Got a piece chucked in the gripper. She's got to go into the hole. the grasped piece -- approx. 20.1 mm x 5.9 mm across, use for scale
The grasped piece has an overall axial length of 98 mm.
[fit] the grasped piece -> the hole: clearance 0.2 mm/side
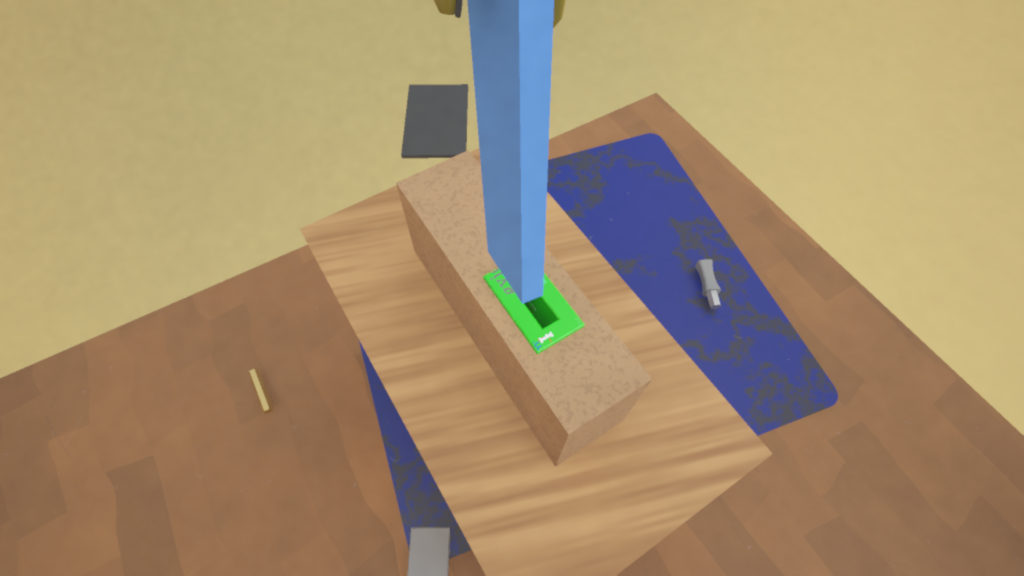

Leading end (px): [514, 273]
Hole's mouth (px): [532, 299]
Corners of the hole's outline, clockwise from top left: [507, 280], [523, 271], [558, 318], [542, 328]
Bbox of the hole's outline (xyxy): [507, 271, 558, 328]
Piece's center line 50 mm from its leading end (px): [509, 95]
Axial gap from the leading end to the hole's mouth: 31 mm
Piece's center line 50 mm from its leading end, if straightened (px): [518, 125]
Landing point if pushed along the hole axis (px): [512, 325]
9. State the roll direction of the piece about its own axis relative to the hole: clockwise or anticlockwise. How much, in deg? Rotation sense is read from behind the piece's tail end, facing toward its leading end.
Clockwise, 6 degrees
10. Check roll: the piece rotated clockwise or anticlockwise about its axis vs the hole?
Clockwise
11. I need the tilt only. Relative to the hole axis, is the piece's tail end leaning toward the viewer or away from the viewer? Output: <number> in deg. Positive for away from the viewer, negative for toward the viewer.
10
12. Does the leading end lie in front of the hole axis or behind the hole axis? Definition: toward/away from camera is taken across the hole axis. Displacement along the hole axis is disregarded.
In front
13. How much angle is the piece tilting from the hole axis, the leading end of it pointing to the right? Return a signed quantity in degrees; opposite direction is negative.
3
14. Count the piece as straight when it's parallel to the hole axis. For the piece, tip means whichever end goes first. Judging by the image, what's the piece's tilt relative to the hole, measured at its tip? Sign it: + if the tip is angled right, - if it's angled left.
3°
